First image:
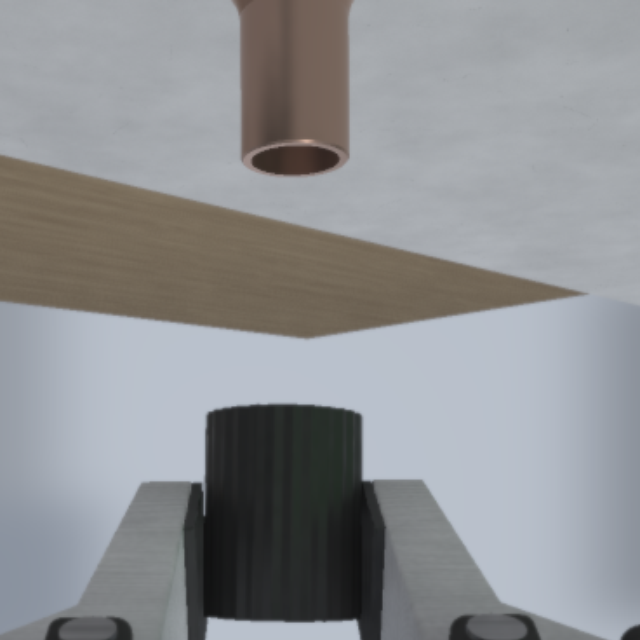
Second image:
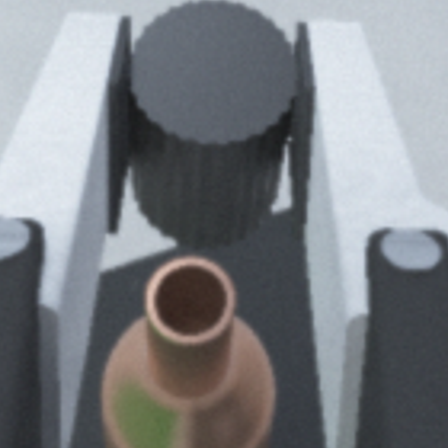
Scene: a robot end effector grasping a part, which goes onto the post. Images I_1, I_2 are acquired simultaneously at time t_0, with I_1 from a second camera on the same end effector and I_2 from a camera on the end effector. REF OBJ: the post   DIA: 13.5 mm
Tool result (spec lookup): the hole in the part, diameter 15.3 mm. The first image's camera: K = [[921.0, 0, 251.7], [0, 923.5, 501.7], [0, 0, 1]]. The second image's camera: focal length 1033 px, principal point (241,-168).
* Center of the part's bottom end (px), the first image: (284,416)
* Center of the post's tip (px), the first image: (295,160)
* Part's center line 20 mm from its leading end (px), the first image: (282,576)
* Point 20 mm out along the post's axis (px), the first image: (296,322)
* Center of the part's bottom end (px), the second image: (205,176)
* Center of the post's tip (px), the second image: (190,299)
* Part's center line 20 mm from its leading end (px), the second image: (212,90)
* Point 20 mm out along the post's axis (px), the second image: (191,224)
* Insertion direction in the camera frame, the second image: [-0.04, 0.79, 0.61]
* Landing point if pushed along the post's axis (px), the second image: (201,300)
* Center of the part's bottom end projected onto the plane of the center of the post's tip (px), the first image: (282,160)

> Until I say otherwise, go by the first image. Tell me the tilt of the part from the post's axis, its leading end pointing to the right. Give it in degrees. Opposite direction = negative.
1.2

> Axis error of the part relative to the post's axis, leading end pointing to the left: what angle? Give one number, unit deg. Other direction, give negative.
-1.2

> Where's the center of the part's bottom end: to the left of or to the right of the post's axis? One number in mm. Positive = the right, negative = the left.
-1.6

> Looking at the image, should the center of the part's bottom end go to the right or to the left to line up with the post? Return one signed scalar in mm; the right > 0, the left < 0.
1.6

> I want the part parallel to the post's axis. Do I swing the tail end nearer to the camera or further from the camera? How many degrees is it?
Further, 5.4°
